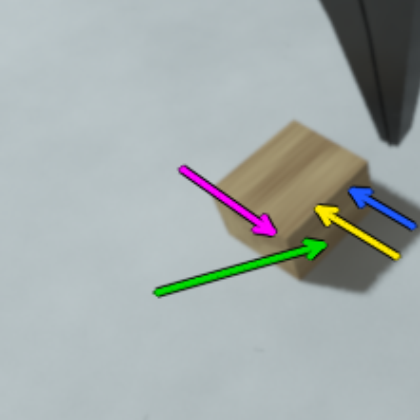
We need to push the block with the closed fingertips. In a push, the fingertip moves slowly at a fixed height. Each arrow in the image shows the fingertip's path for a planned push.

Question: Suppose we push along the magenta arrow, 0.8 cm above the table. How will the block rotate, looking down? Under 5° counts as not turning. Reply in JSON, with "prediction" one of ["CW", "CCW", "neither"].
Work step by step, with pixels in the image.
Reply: The push goes from (182, 169) to (272, 232).
In the image, it goes mostly right.
The center of mass is at (296, 198). Projected to the push's height, it's at (298, 204).
The push's line passes below the center of mass.
Pushing right, below the center of mass, turns it counterclockwise.
Answer: {"prediction": "CCW"}
